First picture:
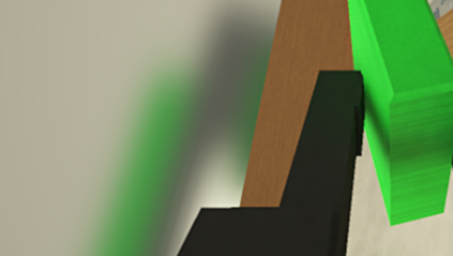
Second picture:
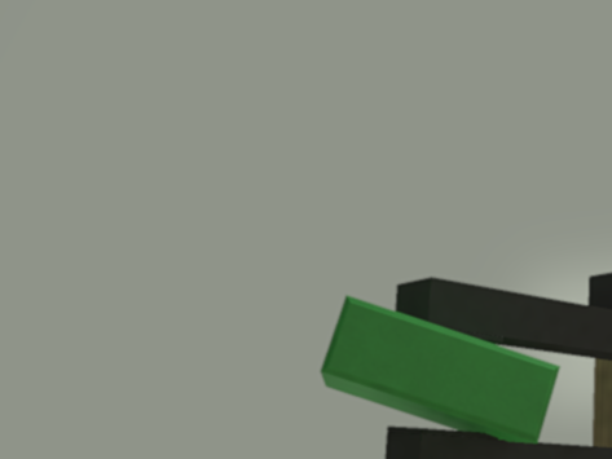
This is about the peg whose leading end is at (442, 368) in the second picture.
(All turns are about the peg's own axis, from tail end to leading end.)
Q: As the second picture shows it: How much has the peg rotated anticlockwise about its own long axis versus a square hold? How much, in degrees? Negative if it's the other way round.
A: -14
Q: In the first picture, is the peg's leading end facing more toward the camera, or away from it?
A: away
